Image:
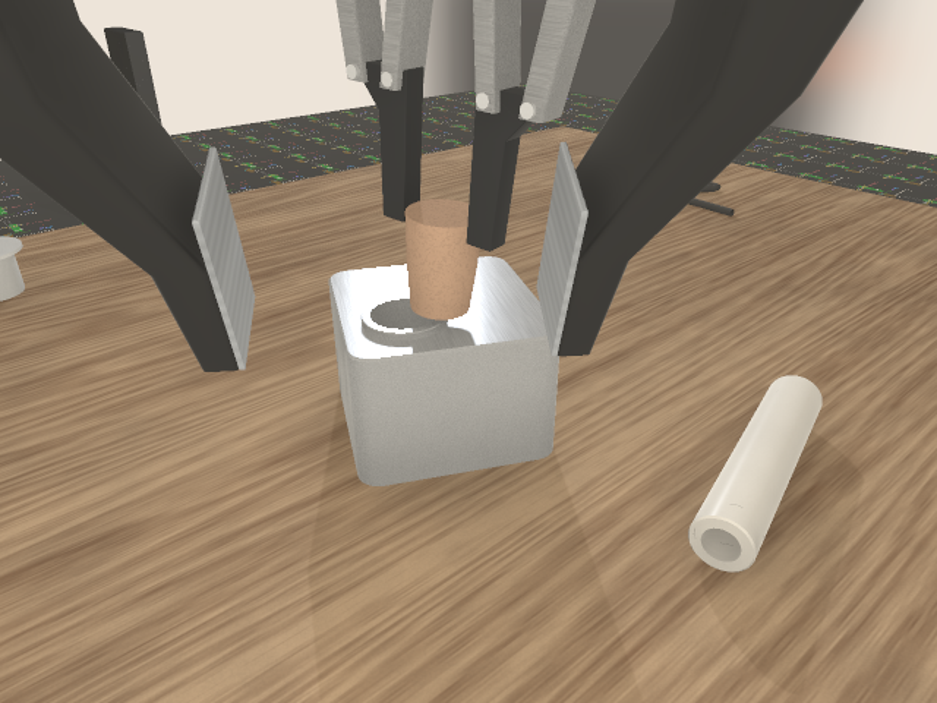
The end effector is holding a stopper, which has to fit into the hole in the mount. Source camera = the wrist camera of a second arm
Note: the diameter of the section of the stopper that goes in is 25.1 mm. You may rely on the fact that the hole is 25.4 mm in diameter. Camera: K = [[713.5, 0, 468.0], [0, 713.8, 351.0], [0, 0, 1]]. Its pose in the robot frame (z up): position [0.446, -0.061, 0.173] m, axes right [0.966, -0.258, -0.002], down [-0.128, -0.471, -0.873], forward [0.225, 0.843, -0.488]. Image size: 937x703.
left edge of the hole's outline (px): (369, 314)
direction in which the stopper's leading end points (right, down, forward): [-0.06, 0.85, 0.52]
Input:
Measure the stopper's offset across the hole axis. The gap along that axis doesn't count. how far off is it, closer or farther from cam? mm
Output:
closer, 2.0 mm
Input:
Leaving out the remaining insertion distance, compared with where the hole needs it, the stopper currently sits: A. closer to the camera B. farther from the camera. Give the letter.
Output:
A
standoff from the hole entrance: 3.6 mm
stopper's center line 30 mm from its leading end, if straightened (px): (438, 226)
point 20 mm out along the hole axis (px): (401, 262)
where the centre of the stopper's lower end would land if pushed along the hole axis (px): (440, 314)
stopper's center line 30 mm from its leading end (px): (443, 228)
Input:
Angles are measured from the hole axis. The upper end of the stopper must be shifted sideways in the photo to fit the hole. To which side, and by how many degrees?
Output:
Left, 3°
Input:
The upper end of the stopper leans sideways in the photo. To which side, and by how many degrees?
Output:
Right, 3°
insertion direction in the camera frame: [0.00, 0.87, 0.49]
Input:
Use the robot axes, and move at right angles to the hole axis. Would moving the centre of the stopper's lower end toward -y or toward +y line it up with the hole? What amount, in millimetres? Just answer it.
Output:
+y, 4.5 mm
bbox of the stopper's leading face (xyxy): [410, 292, 469, 320]
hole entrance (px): (404, 313)
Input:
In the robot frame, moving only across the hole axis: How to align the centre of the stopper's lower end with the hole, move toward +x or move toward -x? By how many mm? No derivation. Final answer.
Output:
-x, 12.5 mm
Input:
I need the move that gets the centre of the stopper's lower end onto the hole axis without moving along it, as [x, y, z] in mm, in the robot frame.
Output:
[-12.5, 4.5, 0.0]
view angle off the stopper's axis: 62°
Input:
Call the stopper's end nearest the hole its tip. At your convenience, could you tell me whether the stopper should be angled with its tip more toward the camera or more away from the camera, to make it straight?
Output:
Toward
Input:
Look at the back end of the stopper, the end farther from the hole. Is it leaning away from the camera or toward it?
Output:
Toward it
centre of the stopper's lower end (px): (440, 305)
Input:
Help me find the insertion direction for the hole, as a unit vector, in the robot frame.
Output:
[0.00, 0.00, -1.00]
